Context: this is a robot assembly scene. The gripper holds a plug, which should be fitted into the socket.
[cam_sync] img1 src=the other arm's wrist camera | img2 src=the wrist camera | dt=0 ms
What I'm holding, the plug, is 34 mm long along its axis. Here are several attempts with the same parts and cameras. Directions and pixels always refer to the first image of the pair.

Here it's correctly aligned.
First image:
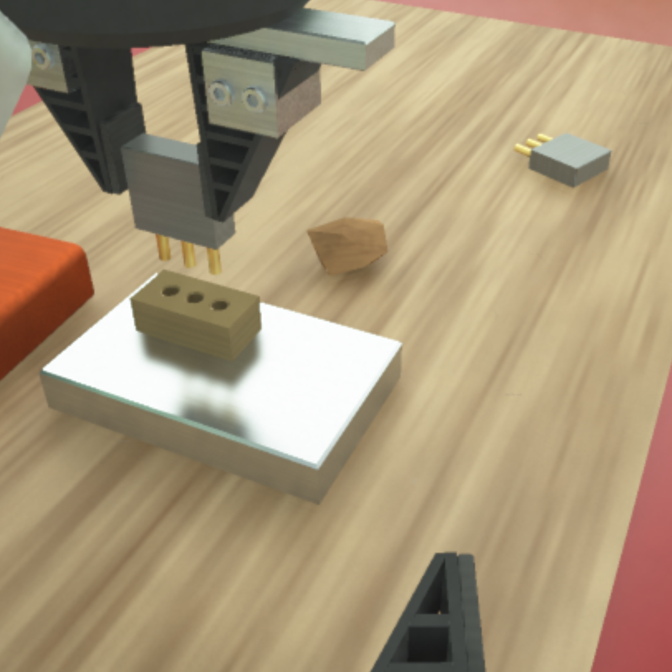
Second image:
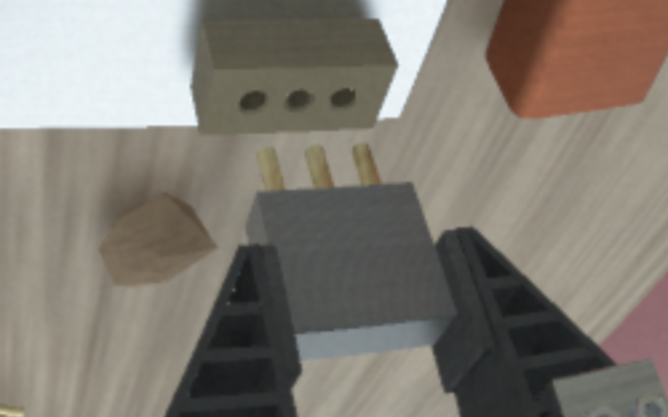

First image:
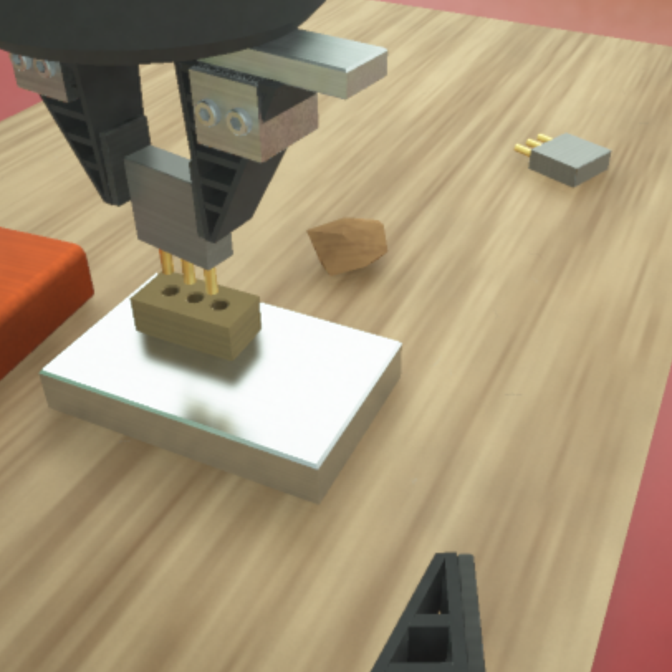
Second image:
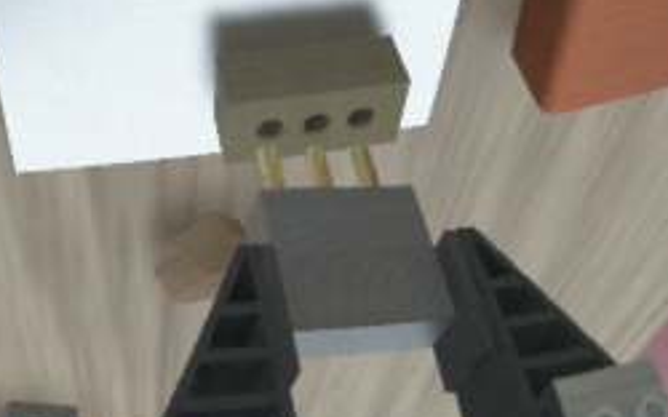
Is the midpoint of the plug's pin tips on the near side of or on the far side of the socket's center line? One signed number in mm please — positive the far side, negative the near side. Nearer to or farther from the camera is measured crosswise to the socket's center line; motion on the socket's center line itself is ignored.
-6.3

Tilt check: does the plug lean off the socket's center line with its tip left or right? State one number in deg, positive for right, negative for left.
0.0

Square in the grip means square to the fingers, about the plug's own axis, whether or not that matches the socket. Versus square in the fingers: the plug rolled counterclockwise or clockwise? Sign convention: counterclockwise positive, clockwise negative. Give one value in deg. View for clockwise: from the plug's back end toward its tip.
-3.3
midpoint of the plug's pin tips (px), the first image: [189, 281]
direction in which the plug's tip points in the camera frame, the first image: [-0.02, 0.82, 0.58]

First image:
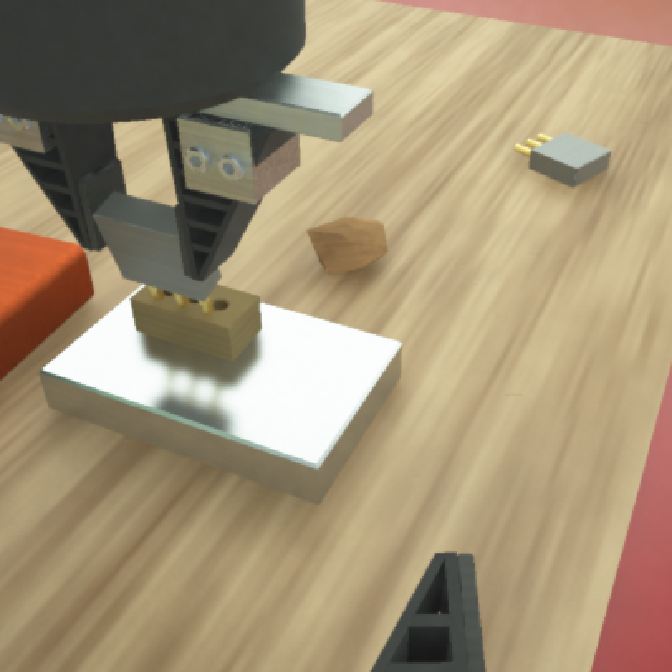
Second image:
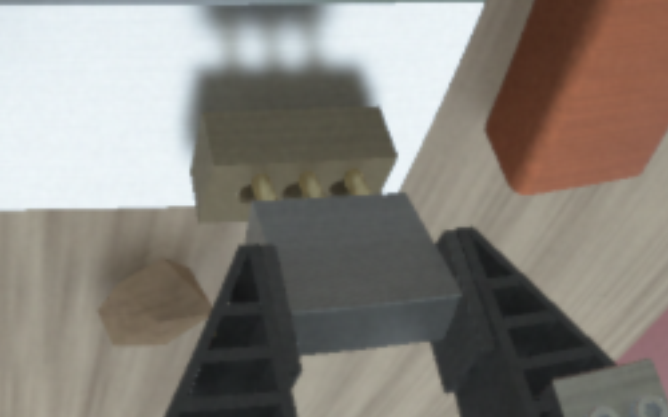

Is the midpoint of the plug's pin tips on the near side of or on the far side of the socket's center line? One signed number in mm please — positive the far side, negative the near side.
-3.8

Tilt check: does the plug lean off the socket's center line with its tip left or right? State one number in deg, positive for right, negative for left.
9.6

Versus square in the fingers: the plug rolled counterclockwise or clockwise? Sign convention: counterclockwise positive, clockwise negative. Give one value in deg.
0.0
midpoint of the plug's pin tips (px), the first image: [183, 303]
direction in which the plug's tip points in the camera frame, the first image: [0.08, 0.65, 0.76]

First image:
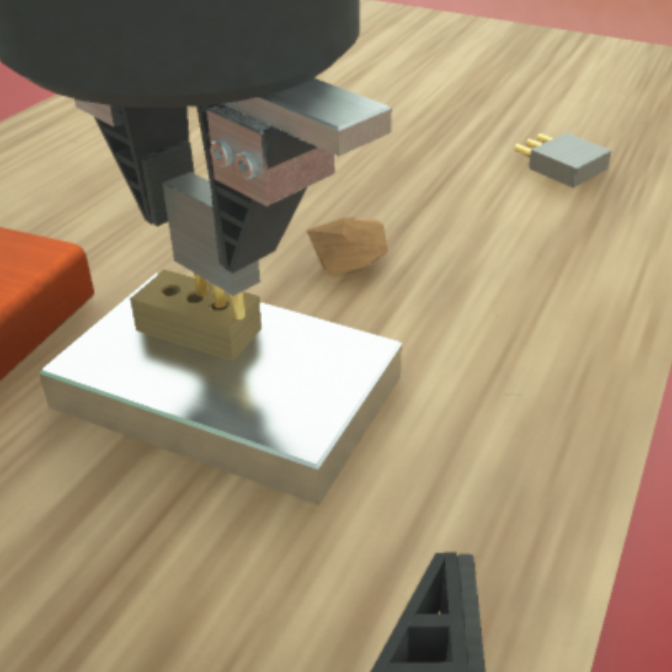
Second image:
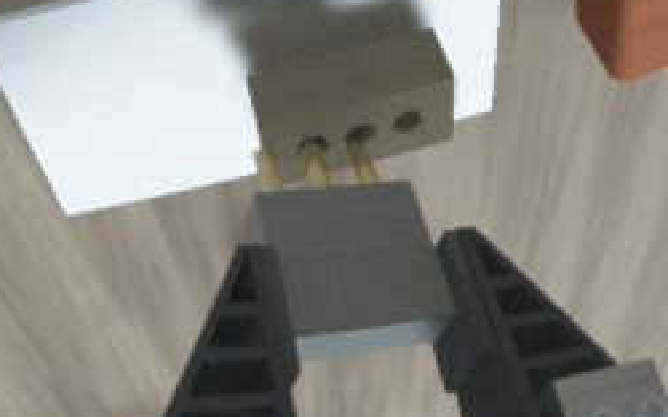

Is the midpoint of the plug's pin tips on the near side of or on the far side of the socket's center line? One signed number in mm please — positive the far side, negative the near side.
-5.6

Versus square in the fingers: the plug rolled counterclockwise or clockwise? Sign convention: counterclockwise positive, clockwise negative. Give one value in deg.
0.0
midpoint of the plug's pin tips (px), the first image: [220, 304]
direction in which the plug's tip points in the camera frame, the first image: [-0.02, 0.84, 0.55]

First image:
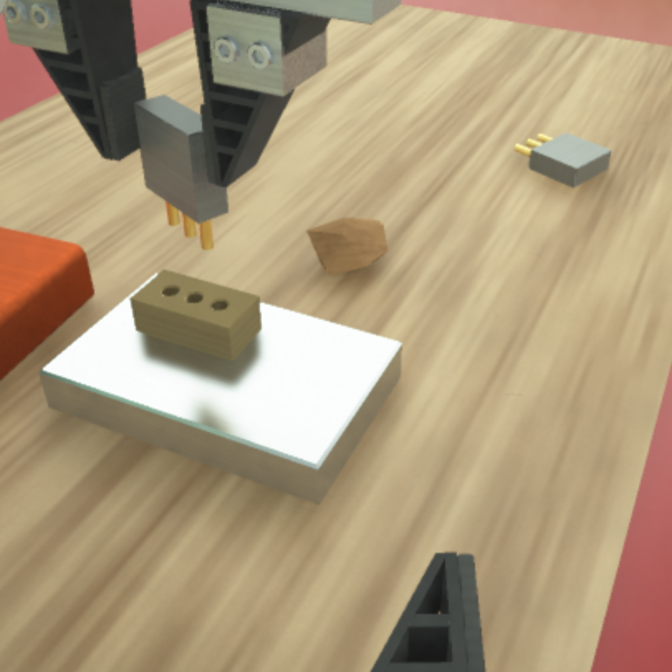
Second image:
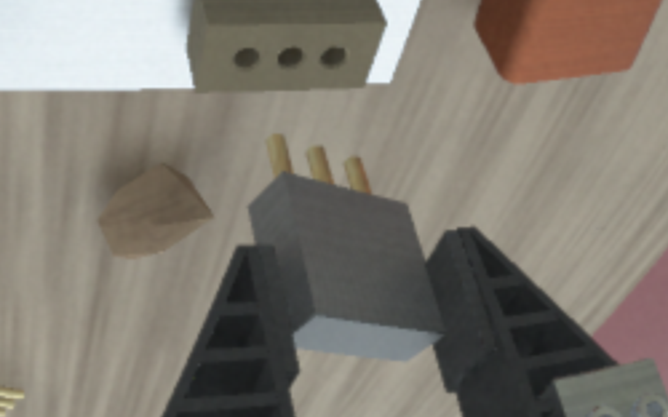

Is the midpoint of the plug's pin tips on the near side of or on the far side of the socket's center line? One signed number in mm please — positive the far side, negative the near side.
1.6

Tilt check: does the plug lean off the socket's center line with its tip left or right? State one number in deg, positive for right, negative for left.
-0.7

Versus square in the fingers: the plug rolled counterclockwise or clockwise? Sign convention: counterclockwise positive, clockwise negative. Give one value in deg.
-23.3
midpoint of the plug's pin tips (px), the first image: [190, 234]
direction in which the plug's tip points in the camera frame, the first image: [-0.03, 0.82, 0.57]
